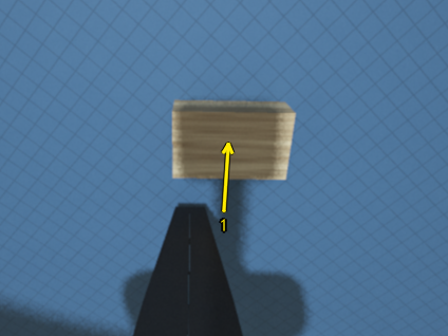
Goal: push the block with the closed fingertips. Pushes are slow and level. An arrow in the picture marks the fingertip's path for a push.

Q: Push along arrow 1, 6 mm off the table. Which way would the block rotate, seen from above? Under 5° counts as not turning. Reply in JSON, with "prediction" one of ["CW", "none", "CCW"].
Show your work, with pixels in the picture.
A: The push goes from (223, 210) to (228, 144).
In the picture, it goes mostly up.
The center of mass is at (229, 139).
The push's line passes through the center of mass.
Pushing up, through the center of mass, slides it with almost no turn.
Answer: {"prediction": "none"}
